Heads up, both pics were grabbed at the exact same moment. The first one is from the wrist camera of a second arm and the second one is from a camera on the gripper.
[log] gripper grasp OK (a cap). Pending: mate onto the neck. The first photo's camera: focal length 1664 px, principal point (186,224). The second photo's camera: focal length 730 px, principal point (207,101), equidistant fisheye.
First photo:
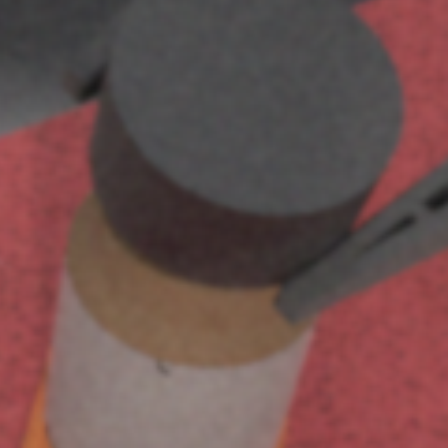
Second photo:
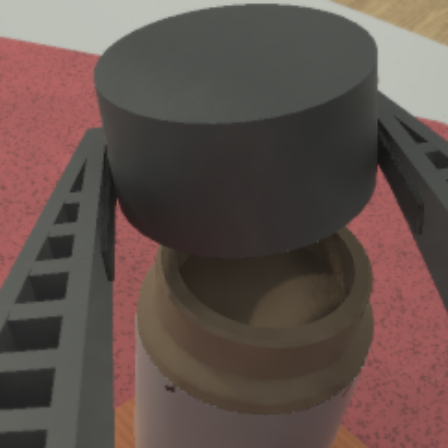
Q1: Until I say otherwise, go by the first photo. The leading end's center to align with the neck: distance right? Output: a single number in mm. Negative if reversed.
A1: -1.4
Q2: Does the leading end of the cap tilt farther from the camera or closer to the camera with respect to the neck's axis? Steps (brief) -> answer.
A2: If it were straight, the cap would be seen about 45° from end-on
It's seen about 35° from end-on
Its tail end leans 45 - 35 = 10° closer to the camera, so its leading end points farther from the camera
Answer: farther
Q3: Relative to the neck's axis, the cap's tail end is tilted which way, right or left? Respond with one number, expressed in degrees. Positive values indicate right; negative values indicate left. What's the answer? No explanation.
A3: 5
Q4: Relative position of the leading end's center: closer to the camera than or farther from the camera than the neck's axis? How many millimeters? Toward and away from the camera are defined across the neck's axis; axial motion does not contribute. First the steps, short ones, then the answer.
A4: The first photo: leading end at (226,167), neck at (210,201)
The second photo: leading end at (246,175), neck at (266,259)
Let g be the gap along the axis, d the offset away from the first photo's camera, and s the offset to the right in the first photo
s ≈ 1.4 mm
In the first photo it looks 6.4 mm out along the axis: 0.69 g + 0.72 d = 6.4
In the second photo it looks 14.4 mm out along the axis: 0.72 g - 0.43 d - 0.54 s = 14.4
Solving: g = 16.8 mm, d = -7.2 mm
Answer: 7.2 mm closer
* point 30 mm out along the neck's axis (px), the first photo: (238,80)
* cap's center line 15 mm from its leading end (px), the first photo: (246,118)
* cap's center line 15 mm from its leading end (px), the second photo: (239,103)
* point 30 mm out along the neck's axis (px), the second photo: (289,132)
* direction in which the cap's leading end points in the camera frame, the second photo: [0.10, 0.88, 0.46]
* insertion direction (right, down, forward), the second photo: [-0.08, 0.84, 0.53]
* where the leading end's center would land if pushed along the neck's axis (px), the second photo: (236,241)
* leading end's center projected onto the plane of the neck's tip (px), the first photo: (211,231)
